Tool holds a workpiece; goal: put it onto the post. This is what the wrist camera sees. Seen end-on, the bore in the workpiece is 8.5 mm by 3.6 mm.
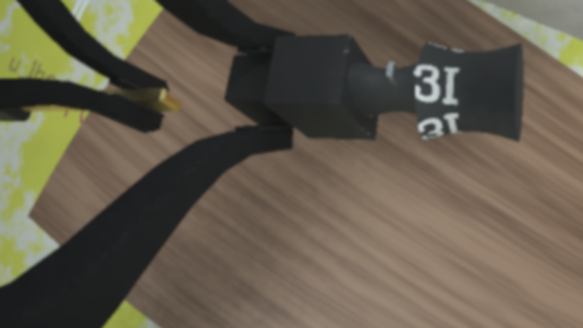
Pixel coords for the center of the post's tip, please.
[173, 100]
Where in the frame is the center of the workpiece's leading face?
[244, 90]
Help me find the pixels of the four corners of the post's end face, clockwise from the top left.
[164, 89], [183, 100], [181, 111], [162, 100]
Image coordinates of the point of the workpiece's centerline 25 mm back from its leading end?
[359, 90]
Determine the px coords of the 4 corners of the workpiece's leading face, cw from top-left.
[232, 53], [264, 81], [256, 124], [222, 100]
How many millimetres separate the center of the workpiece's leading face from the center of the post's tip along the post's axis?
25.4 mm
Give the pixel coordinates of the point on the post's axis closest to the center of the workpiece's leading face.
[262, 100]
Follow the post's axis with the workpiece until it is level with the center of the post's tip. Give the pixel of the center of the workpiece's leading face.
[153, 91]
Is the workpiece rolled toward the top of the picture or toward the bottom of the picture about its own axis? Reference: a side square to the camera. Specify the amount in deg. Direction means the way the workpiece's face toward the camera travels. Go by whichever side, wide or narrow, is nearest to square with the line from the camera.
up, 21.3°
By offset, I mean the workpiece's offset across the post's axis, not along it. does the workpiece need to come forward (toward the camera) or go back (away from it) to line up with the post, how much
back, 7.1 mm
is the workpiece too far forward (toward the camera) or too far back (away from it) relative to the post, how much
too far forward, 7.1 mm
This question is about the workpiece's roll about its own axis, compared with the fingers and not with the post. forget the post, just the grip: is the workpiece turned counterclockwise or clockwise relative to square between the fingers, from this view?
clockwise
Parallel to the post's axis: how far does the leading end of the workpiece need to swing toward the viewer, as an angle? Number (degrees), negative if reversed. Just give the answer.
-3.0
